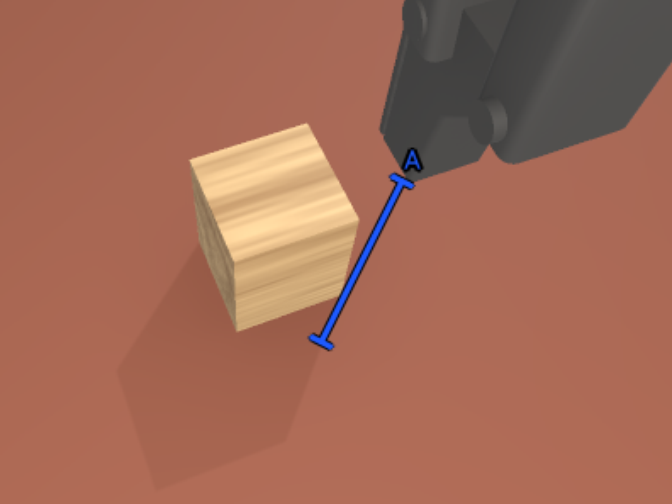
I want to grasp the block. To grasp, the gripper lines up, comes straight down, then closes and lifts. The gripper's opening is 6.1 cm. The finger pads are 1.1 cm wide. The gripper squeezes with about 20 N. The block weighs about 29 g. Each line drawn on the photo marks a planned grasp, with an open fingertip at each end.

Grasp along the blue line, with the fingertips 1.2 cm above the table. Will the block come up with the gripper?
No
